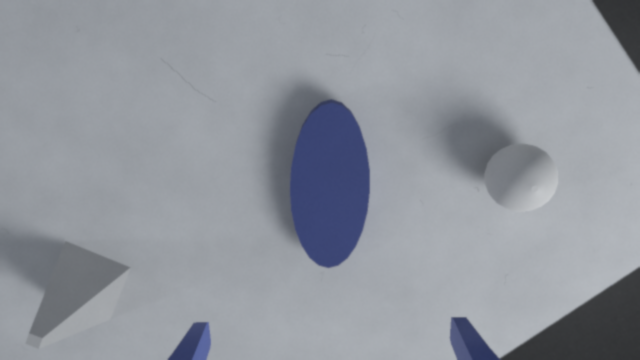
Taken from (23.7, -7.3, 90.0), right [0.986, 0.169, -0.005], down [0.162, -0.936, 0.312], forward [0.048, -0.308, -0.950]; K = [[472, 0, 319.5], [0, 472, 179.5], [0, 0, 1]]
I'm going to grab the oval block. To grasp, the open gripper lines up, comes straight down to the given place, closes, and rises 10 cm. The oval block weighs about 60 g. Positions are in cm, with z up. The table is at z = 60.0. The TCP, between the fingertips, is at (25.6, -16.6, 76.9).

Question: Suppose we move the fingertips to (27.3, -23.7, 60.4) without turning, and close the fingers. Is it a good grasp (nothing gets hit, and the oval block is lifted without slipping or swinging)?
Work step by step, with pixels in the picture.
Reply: Open fingertips: (277, 275) and (388, 273)
Their height above the table: 0.4 cm
Way in: clear.
Between the pads: nothing. They close 0.6 cm to the side of it.
Answer: No.
